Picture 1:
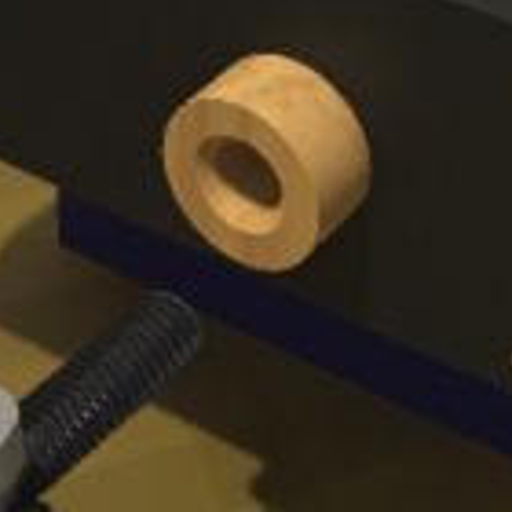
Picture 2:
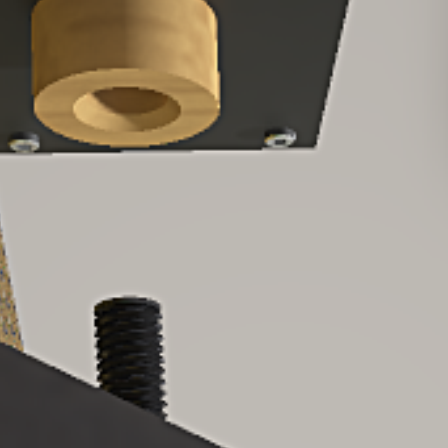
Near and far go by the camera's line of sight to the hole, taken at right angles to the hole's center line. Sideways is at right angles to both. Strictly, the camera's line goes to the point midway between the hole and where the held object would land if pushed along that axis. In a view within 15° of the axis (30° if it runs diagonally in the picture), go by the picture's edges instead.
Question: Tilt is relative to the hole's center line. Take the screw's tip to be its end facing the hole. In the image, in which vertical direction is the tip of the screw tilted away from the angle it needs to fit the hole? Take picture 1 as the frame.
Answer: Down
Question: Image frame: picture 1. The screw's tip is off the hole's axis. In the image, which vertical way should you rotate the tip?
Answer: Up
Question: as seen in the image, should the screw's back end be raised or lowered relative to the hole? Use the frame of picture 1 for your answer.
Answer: it should be lowered.
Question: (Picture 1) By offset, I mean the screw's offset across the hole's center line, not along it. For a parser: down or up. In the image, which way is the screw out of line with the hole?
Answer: down
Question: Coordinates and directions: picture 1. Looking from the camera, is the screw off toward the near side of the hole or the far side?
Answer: Near side
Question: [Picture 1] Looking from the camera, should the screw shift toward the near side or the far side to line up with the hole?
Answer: Far side
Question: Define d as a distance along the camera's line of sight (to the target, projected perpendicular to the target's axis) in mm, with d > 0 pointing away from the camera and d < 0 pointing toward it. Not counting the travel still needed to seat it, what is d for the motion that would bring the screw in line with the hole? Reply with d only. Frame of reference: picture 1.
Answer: 3.3
